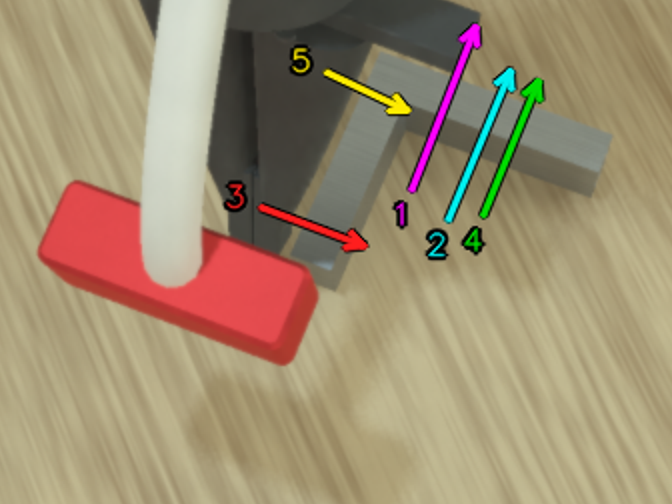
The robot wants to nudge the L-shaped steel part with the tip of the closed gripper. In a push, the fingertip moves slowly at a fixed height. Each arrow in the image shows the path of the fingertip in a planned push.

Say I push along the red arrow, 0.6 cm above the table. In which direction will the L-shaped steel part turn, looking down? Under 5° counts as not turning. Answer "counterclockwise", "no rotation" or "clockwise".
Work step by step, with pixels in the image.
The push goes from (261, 207) to (363, 245).
In the image, it goes mostly right.
The center of mass is at (428, 153). Projected to the push's height, it's at (428, 159).
The push's line passes below the center of mass.
Pushing right, below the center of mass, turns it counterclockwise.
Answer: counterclockwise
